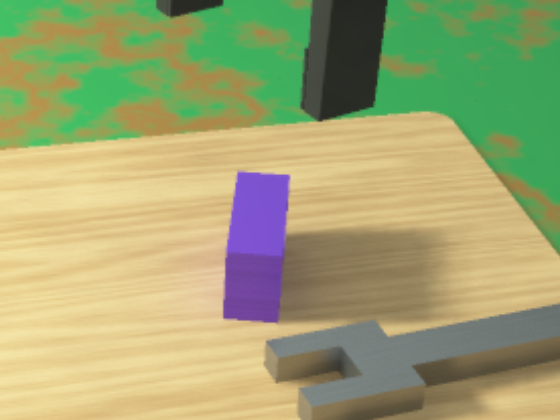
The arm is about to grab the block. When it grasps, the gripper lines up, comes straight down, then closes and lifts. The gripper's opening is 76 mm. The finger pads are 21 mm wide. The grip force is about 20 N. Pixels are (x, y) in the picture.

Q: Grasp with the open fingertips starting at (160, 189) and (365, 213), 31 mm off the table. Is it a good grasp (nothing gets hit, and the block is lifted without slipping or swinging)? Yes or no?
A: No
